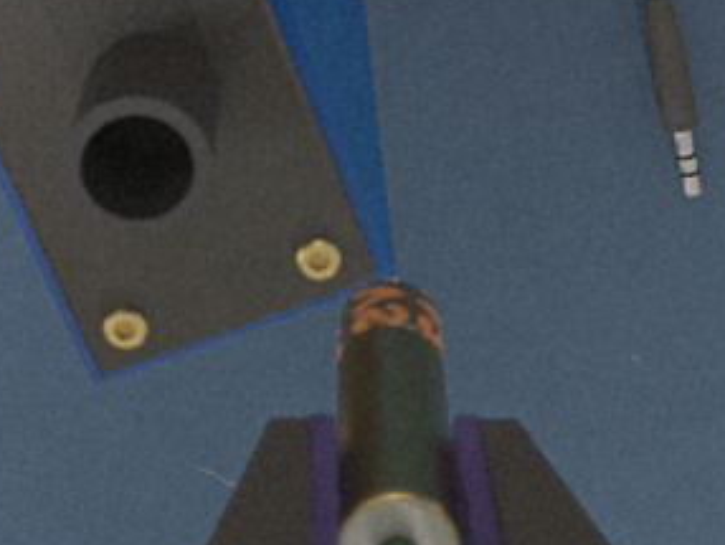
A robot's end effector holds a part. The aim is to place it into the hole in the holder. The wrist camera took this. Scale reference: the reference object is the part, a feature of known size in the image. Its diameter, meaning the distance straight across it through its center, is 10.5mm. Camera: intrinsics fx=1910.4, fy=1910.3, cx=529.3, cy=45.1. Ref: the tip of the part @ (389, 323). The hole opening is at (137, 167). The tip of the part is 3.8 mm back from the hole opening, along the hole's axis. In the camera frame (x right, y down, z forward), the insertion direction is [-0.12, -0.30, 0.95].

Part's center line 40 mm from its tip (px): (396, 527)
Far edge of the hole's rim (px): (136, 220)
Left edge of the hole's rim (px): (79, 166)
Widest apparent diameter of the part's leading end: 97 px
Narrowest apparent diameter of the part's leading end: 88 px
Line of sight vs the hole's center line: 22°
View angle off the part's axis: 25°
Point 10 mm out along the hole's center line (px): (129, 205)
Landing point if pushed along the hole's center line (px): (387, 308)
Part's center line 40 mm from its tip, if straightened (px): (411, 531)
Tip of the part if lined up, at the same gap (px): (134, 181)

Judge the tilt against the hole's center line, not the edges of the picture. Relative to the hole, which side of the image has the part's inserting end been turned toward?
Right

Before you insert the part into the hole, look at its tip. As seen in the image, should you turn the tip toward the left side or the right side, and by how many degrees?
The left side, 2 degrees

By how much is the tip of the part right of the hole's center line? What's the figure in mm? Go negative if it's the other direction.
26.3

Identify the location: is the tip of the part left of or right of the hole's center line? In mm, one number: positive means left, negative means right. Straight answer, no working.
-26.3

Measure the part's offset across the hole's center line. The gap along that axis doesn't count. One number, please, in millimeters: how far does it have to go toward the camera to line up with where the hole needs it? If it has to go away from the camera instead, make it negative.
+15.1 mm

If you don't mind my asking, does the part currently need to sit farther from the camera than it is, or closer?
closer
